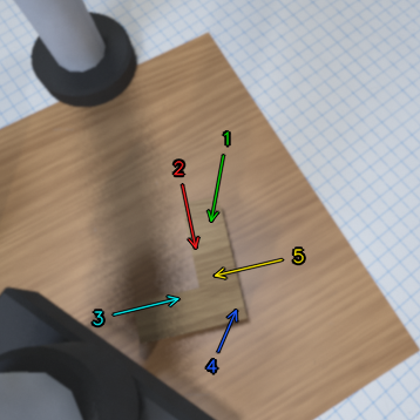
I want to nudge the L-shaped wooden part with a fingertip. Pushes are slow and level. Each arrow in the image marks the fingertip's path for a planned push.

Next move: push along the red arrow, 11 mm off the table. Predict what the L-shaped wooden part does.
It slides along with almost no turn.
